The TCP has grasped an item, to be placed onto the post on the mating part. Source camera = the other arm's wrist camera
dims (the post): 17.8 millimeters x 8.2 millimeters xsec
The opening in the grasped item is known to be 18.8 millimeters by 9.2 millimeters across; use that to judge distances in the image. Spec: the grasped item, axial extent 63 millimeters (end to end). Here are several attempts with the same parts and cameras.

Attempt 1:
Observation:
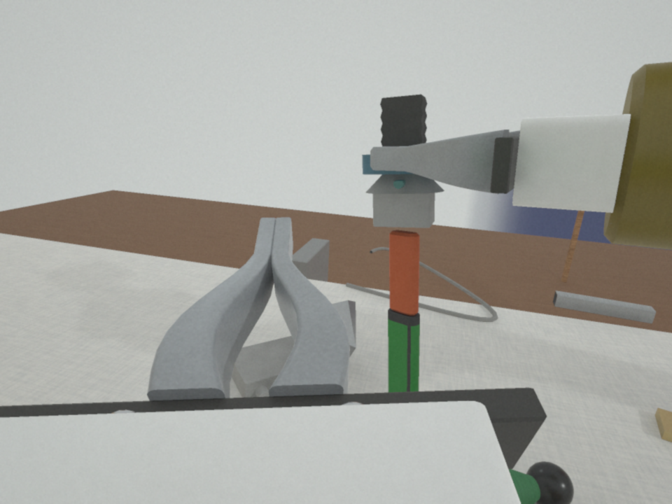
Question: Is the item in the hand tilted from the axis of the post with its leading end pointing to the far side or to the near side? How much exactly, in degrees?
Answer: 1° to the far side
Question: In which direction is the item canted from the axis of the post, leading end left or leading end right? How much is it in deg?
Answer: 0°
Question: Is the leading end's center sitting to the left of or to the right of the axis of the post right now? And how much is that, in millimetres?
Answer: 0.0 mm
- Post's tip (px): x=404, y=231
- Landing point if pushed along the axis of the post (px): x=404, y=231
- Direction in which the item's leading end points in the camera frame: [0.04, 0.97, 0.24]

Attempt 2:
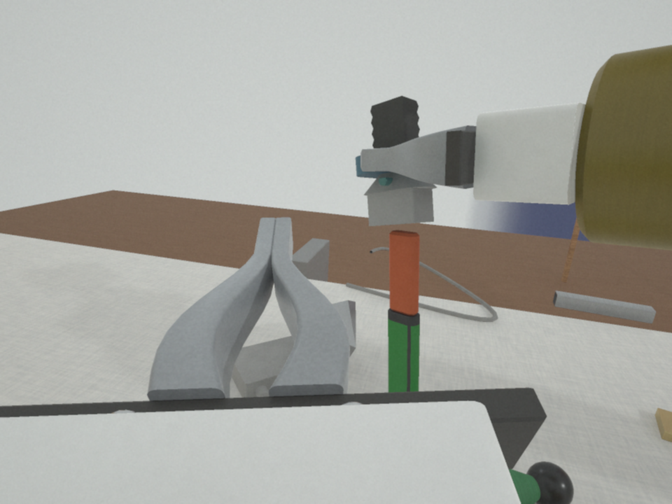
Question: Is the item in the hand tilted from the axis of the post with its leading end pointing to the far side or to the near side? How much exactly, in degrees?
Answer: 10° to the near side
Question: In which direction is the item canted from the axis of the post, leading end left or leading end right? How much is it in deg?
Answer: 4° right
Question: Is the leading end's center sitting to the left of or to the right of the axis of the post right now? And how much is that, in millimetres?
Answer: 1.7 mm left
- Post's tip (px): x=404, y=231
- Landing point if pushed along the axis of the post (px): x=401, y=232
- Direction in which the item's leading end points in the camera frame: [0.07, 1.00, 0.06]

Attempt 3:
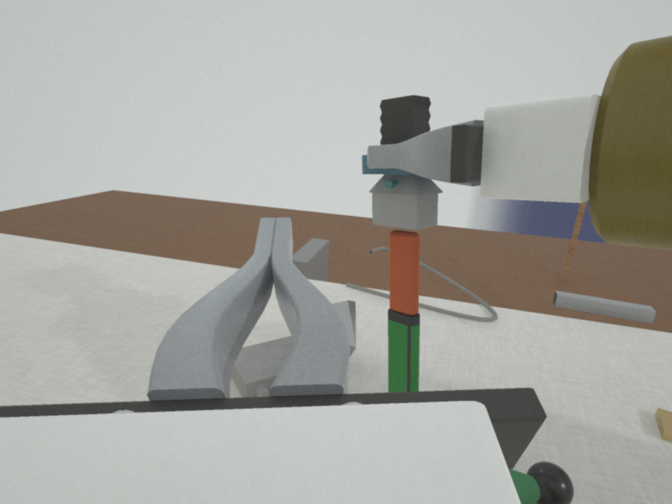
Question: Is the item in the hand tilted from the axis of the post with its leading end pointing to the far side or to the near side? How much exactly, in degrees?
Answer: 0°
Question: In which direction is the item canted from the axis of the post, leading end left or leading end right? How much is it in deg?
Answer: 0°
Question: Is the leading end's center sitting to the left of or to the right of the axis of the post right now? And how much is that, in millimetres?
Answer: 0.0 mm
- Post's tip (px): x=404, y=231
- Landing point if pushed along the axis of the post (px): x=404, y=231
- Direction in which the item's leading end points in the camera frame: [0.03, 0.97, 0.23]

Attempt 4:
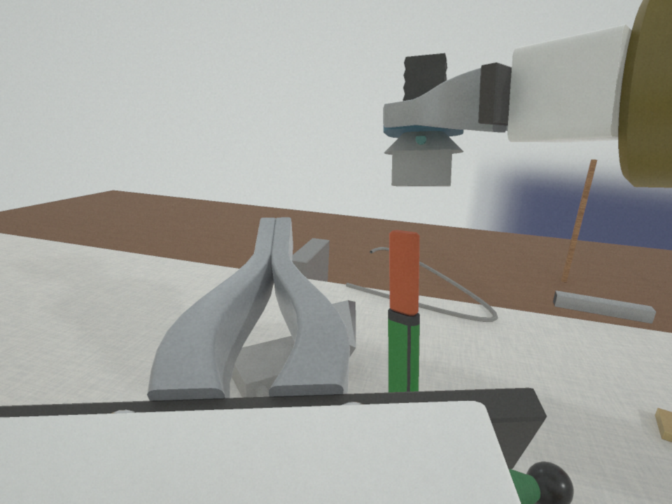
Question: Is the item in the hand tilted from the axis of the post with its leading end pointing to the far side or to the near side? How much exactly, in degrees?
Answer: 5° to the near side
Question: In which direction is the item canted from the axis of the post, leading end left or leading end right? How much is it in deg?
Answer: 1° left
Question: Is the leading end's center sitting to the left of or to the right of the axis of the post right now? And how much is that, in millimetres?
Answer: 8.8 mm right
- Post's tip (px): x=404, y=231
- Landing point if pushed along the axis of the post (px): x=420, y=230
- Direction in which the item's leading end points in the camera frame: [-0.01, 0.99, 0.15]

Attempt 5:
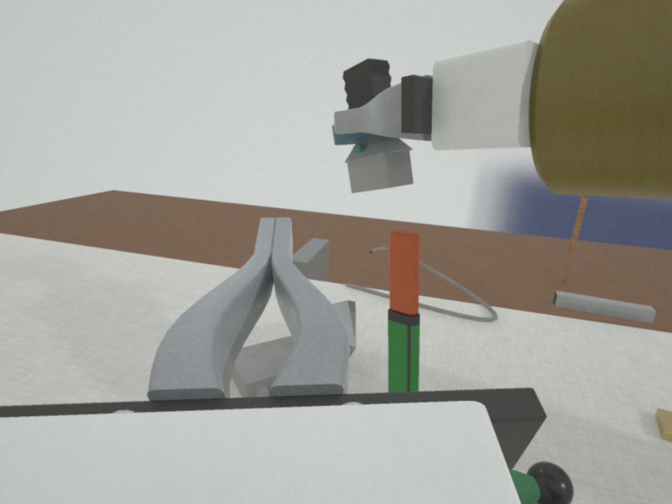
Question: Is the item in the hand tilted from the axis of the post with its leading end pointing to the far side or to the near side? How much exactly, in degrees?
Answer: 4° to the near side
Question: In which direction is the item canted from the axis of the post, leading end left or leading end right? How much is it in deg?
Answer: 8° right
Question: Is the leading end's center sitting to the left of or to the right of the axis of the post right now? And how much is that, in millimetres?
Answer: 11.9 mm left
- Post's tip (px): x=404, y=231
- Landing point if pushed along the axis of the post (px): x=382, y=230
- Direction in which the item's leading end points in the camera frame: [0.15, 0.98, 0.15]

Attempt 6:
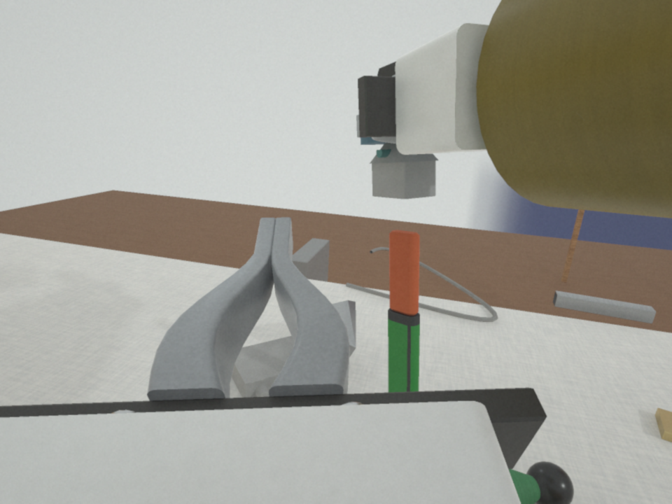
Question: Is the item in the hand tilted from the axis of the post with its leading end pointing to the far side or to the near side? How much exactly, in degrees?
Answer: 1° to the near side
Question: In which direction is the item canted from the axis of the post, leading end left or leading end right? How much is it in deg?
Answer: 1° right
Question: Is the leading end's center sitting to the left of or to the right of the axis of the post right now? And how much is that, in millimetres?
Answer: 0.9 mm left
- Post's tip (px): x=404, y=231
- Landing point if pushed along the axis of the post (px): x=402, y=232
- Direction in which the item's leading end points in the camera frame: [0.05, 0.97, 0.22]
